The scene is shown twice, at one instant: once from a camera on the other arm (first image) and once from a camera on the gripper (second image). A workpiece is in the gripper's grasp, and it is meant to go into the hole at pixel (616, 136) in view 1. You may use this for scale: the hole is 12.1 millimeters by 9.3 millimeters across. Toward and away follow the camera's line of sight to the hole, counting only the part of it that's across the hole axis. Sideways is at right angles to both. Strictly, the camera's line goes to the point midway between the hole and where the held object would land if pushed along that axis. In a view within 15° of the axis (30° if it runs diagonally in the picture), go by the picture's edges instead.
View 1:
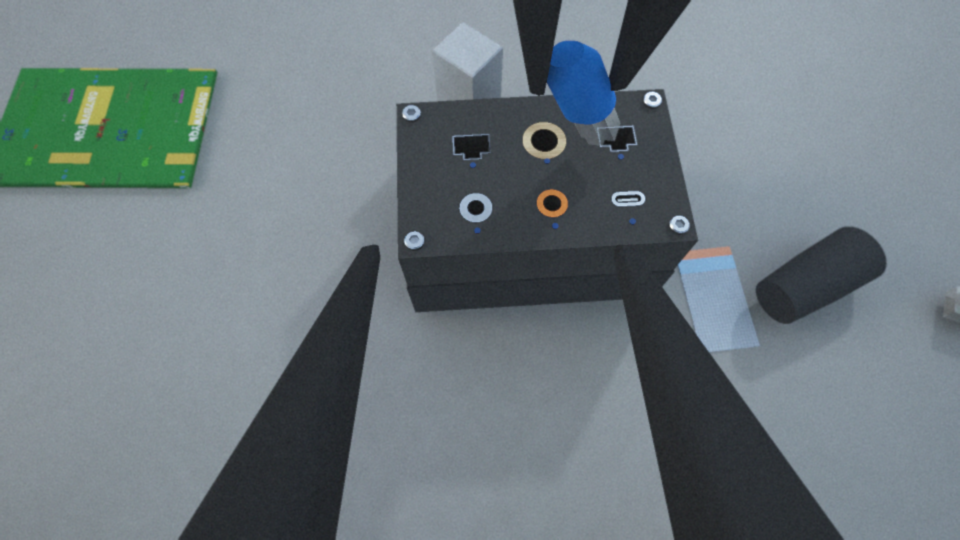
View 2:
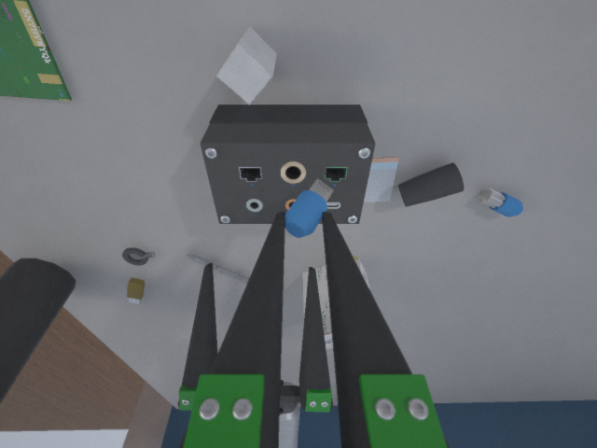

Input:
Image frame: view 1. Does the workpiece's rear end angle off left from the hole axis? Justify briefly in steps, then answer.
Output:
Tip at (600, 130)
30 mm back along its center line: (575, 75)
If it were straight, that would be at (621, 66)
The difference has a component of 40.5 px left
At about 3.54 px/mm, that's 40.5 / 3.54 = 11.4 mm
Its rear end leans asin(11.4 / 30) = 22° that way, so its tip points right
=> yes
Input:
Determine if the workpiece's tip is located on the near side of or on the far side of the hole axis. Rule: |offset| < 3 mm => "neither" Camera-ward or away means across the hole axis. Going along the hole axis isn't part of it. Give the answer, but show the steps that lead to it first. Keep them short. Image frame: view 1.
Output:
View 1: tip at (600, 130), hole at (616, 136)
View 2: tip at (323, 187), hole at (335, 172)
Let g be the gap along the axis, d the offset away from view 1's camera, and s the offset to the right in view 1
s ≈ -5.7 mm
In view 1 it looks 0.1 mm out along the axis: 0.6 g + 0.8 d + 0.02 s = 0.1
In view 2 it looks 6.7 mm out along the axis: 0.55 g - 0.65 d + 0.52 s = 6.7
Solving: g = 9.5 mm, d = -6.8 mm
=> near side
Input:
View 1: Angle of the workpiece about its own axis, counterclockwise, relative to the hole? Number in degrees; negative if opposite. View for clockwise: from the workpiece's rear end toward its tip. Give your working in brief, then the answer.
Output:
Across its tip, its midline runs from (584, 129) to (617, 132)
Matched to the hole, that would run from (583, 136) to (618, 125)
So it's rolled about 27° clockwise
=> -27
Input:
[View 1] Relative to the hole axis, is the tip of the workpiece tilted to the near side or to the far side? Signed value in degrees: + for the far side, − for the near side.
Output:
10
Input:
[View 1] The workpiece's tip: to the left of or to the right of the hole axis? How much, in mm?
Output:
5.7 mm left
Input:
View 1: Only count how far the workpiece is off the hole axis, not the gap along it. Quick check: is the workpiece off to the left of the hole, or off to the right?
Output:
It's off to the left.
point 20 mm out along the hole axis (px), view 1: (630, 98)
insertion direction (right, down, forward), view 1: [0.00, 0.37, 0.93]
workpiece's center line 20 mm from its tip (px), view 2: (309, 207)
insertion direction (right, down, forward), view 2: [0.00, -0.68, 0.74]
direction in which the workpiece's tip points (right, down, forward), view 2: [0.42, -0.61, 0.67]
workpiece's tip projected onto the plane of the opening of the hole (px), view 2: (321, 178)
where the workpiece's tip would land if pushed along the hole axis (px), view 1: (595, 147)
